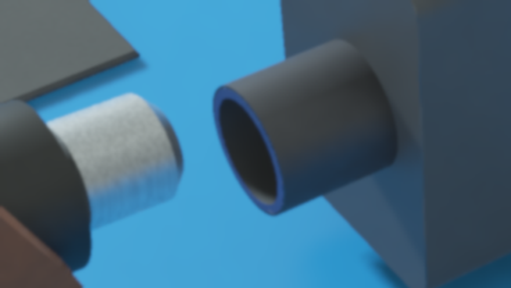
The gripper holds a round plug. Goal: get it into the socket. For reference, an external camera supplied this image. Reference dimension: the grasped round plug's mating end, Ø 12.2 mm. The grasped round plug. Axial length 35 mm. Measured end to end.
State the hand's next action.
Swing the round plug's rear end 4° away from the camera, pivoting on its tip. Move the round plug 5 mm down in the image and 6 mm away from the camera. Then push it straight in.
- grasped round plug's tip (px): (163, 141)
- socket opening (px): (248, 151)
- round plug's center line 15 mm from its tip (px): (37, 189)
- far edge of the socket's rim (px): (230, 158)
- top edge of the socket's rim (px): (224, 98)
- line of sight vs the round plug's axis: 68°
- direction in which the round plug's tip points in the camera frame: [0.77, -0.38, 0.52]
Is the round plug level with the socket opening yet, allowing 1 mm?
no
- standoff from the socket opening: 11 mm
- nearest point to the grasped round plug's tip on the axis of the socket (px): (163, 187)
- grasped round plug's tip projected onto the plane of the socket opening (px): (250, 106)
